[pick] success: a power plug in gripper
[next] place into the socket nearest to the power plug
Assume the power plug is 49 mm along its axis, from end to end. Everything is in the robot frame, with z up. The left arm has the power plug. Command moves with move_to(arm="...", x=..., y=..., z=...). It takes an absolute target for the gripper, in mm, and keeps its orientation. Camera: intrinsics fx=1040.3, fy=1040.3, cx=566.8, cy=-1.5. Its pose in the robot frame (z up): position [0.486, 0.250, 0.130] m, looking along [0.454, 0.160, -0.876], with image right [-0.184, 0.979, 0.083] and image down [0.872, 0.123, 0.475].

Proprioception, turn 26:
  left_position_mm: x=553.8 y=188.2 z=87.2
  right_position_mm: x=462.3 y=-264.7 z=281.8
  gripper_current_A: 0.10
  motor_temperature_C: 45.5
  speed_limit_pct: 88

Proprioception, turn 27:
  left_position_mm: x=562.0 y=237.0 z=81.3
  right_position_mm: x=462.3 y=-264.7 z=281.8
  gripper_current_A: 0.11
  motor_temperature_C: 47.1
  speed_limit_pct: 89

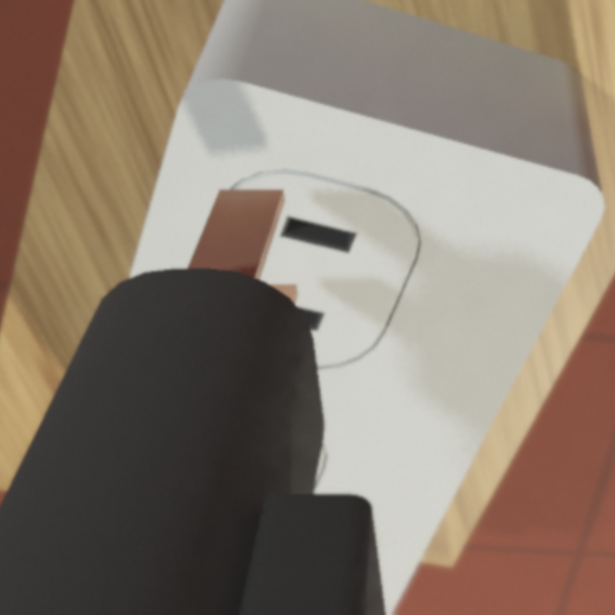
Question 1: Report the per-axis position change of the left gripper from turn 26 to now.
x=8.2 y=48.8 z=-5.9

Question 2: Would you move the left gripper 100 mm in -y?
move_to(arm="left", x=562.0, y=137.0, z=81.3)

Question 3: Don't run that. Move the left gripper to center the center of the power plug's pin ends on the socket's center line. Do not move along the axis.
move_to(arm="left", x=573.4, y=241.0, z=81.3)
